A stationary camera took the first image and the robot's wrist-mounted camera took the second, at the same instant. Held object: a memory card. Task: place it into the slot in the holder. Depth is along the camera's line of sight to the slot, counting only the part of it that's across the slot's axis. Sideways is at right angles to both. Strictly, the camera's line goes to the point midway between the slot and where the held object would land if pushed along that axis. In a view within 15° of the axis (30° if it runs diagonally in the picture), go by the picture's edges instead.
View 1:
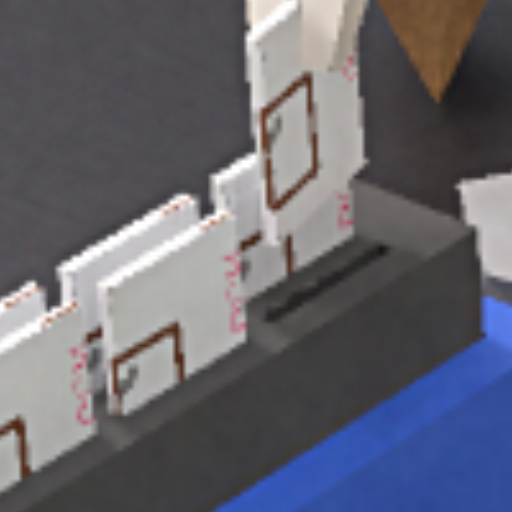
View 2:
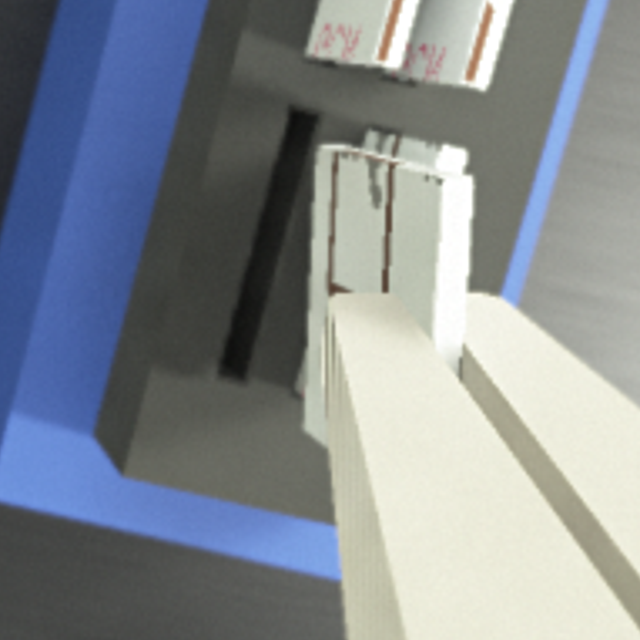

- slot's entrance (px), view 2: [268, 247]
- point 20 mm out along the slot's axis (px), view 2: [328, 277]
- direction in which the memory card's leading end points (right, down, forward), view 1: [0.10, 0.89, 0.44]

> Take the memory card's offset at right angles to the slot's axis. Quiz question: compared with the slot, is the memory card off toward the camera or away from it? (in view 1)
Away from it

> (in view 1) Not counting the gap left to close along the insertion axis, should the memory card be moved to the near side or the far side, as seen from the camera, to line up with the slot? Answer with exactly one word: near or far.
near
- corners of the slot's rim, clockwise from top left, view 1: [258, 316], [379, 241], [392, 247], [272, 321]
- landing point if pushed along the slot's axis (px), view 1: [321, 270]
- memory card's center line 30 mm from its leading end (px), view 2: [438, 348]
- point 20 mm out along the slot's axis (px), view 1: [315, 154]
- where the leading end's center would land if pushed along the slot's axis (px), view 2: [290, 271]
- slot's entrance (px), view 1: [326, 281]

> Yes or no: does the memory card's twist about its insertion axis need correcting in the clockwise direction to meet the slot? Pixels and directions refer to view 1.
Yes

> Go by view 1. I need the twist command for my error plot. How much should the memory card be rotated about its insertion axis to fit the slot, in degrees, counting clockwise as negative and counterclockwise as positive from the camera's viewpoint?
-13°
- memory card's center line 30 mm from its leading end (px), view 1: [298, 10]

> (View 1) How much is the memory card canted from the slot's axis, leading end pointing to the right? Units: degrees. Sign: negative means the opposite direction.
0
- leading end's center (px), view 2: [322, 288]
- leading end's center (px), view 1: [315, 204]

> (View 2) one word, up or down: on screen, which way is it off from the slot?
down
